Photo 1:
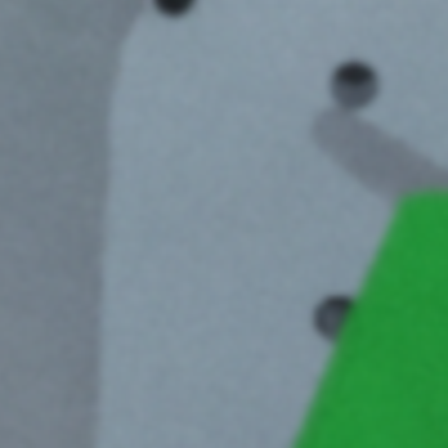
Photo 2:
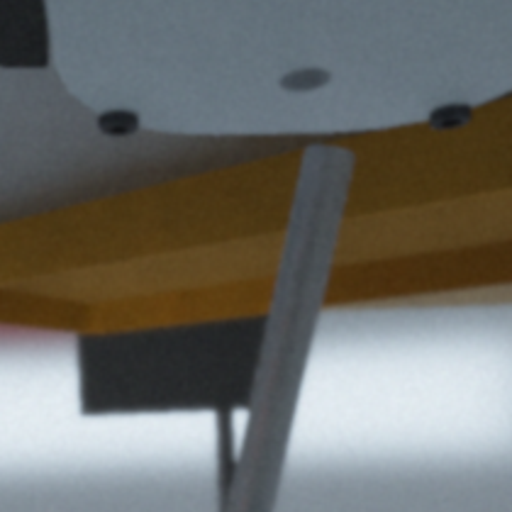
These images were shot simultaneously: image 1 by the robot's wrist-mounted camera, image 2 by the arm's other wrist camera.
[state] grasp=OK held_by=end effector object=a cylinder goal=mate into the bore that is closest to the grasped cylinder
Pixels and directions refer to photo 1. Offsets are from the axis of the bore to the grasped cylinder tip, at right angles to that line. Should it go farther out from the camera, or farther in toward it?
Farther in toward the camera, 2 mm.
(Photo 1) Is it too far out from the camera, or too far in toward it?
Too far out from the camera, 2 mm.
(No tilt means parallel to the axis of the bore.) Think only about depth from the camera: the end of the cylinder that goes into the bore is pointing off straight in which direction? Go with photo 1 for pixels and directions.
Away from the camera
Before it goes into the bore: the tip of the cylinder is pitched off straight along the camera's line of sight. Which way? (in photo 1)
Away from the lens
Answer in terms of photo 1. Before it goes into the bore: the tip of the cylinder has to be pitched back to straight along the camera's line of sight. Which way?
Toward the lens
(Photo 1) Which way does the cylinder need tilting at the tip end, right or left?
Right
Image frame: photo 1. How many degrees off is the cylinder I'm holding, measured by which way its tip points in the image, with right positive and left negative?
-12.9°
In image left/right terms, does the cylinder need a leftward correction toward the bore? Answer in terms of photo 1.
No
